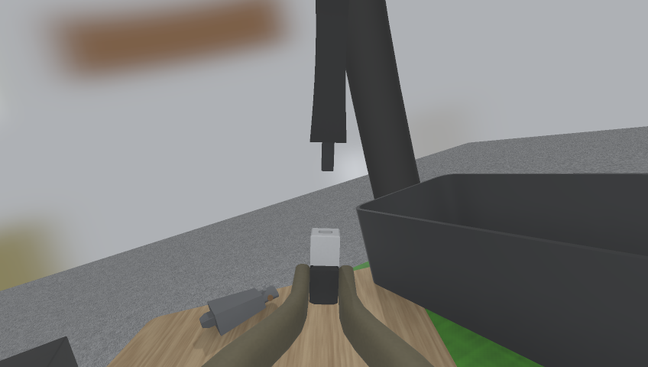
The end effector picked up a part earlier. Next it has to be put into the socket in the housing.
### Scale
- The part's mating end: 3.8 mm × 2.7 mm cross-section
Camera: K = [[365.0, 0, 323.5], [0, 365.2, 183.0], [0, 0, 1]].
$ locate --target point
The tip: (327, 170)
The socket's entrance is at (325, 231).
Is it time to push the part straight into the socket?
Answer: Yes. It's lined up and straight, so guide it straight in.
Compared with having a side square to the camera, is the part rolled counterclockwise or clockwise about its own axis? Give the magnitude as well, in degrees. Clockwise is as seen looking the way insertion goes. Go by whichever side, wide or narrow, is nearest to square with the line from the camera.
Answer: Hard to tell from this view: somewhere between 33° clockwise and 5° counterclockwise. A closer look or another angle would help.
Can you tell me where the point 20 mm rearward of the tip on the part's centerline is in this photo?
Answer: (329, 104)
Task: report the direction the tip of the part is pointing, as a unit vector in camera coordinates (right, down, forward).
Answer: [-0.03, 0.98, 0.19]
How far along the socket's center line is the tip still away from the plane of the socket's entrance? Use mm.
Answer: 20 mm
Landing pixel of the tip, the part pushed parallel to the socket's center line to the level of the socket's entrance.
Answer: (325, 231)
